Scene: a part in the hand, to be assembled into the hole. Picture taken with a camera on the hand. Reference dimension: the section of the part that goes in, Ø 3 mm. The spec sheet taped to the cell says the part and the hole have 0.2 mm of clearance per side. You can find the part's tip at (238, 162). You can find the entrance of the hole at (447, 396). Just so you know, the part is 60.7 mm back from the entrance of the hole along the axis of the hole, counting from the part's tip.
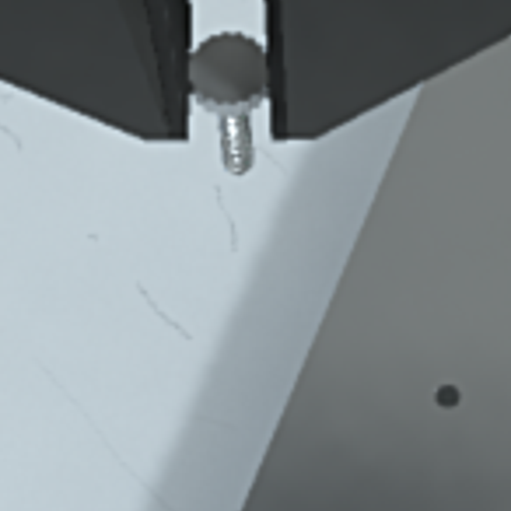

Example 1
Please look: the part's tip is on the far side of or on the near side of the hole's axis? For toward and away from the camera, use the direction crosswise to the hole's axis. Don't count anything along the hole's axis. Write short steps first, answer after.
Tip at (238, 162), hole at (447, 396)
Gap along the axis ≈ 60.7 mm
Pushed straight in, it lands at (274, 360)
Its miss has a component of 36.2 px to the far side
Scale that way ≈ 7.07 px/mm
Offset = 36.2 / 7.07 = 5.1 mm
Final answer: far side
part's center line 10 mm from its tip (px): (233, 114)
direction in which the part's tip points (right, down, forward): [0.03, 0.34, 0.94]
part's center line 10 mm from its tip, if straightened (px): (229, 114)
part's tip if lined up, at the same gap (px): (481, 207)
